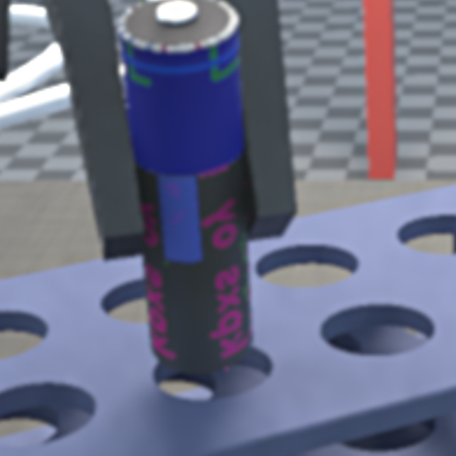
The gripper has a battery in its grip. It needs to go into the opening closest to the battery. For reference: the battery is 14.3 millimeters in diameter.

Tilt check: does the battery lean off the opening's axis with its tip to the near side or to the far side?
Far side
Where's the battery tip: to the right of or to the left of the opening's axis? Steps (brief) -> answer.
Tip at [201, 342], opening at [212, 369]
Gap along the axis ≈ 5.0 mm
Pushed straight in, it lands at [204, 374]
Its miss has a component of 8.8 px left
Scale that way ≈ 7.15 px/mm
Offset = 8.8 / 7.15 = 1.2 mm
Answer: Left
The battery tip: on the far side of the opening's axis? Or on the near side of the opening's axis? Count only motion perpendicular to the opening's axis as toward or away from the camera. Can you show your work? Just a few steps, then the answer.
Tip at [201, 342], opening at [212, 369]
Gap along the axis ≈ 5.0 mm
Pushed straight in, it lands at [204, 374]
Its miss has a component of 4.4 px to the near side
Scale that way ≈ 3.4 px/mm
Offset = 4.4 / 3.4 = 1.3 mm
Answer: Near side
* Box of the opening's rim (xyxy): [152, 341, 273, 399]
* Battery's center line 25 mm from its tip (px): [190, 192]
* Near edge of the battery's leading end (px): [204, 375]
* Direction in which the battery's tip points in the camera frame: [0.02, 0.84, 0.55]
